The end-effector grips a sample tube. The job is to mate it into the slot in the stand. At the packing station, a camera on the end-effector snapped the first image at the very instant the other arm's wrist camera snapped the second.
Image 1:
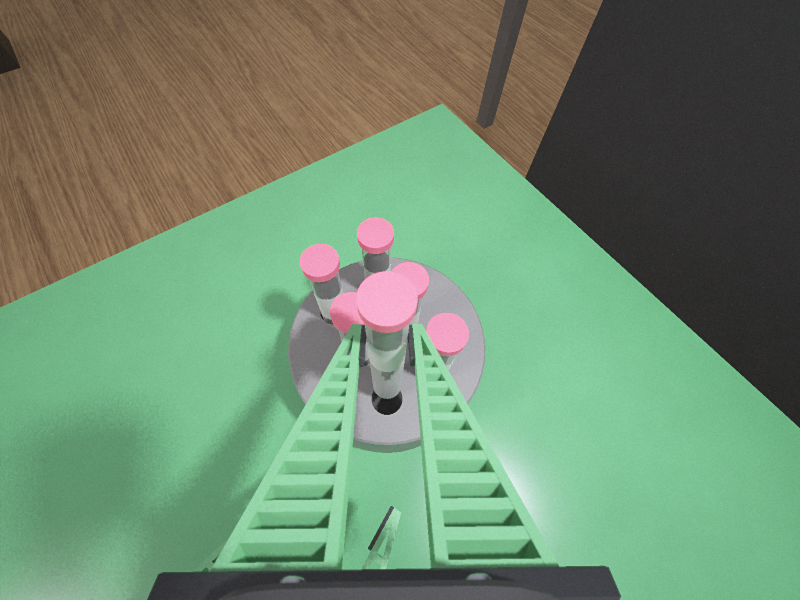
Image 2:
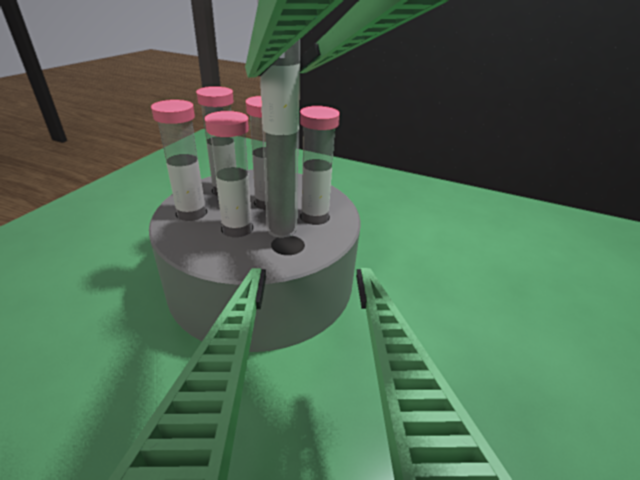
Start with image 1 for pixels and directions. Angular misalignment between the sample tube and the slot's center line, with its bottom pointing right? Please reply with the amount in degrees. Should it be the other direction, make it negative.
0.0

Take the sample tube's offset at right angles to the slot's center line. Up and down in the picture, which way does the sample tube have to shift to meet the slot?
Down

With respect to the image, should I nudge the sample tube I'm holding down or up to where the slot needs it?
down

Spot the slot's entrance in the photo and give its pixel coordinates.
(387, 398)

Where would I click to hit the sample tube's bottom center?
(387, 384)

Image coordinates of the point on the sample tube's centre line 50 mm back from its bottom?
(387, 359)

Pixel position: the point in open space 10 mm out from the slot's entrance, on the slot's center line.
(387, 395)

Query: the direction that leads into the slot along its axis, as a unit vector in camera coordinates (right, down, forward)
[-0.02, 0.45, 0.89]

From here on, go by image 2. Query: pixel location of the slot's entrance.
(287, 245)

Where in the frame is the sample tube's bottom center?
(281, 230)

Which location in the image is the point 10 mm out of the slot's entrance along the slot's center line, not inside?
(287, 230)

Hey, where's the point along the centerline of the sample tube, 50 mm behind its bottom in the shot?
(280, 145)

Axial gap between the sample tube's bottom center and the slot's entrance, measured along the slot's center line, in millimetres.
6.0 mm

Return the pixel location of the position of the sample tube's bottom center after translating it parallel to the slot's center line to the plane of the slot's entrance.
(282, 238)

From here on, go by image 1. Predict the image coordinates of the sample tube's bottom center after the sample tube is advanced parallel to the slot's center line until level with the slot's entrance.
(387, 387)

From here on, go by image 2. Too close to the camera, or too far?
Too far.

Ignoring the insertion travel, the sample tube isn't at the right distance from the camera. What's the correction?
Bring it closer to the camera.
